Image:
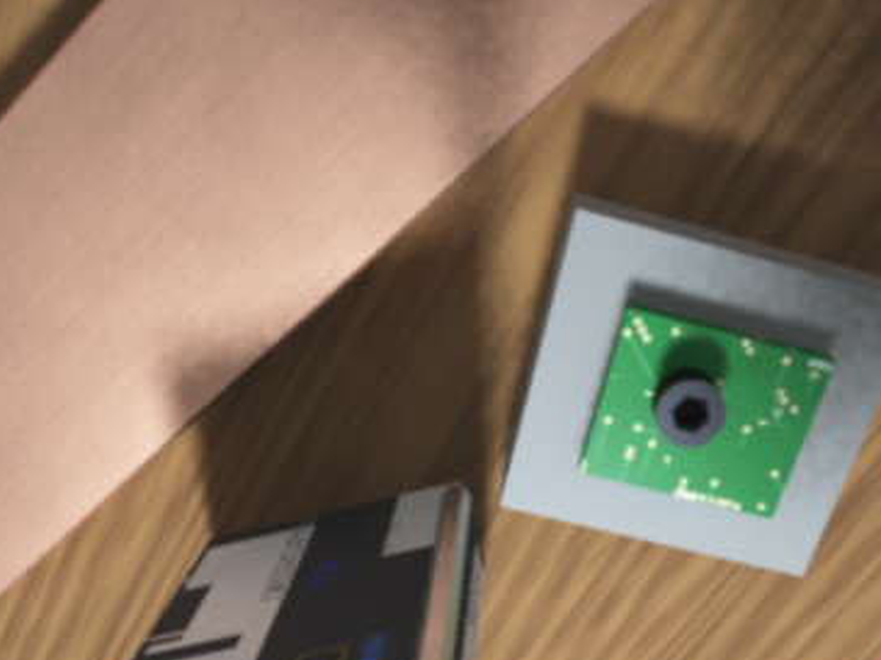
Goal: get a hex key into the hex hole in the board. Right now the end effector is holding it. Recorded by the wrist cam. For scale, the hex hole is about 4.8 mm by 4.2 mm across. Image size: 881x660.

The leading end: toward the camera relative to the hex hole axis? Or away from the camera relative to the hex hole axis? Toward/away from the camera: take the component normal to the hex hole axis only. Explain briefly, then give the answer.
Leading end at (456, 496), hex hole at (690, 414)
Gap along the axis ≈ 0.2 mm
Pushed straight in, it lands at (456, 495)
Its miss has a component of 61.3 px away from the camera
Scale that way ≈ 6.47 px/mm
Offset = 61.3 / 6.47 = 9.5 mm
Answer: away
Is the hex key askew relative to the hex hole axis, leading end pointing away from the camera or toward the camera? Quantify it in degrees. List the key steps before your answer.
If it were straight, the hex key would be seen about 24° from end-on
It's seen about 26° from end-on
Its rear end leans 26 - 24 = 2° away from the camera, so its leading end points toward the camera
Answer: 2 deg toward
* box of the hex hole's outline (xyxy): [675, 399, 706, 430]
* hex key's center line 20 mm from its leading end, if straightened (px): (445, 557)
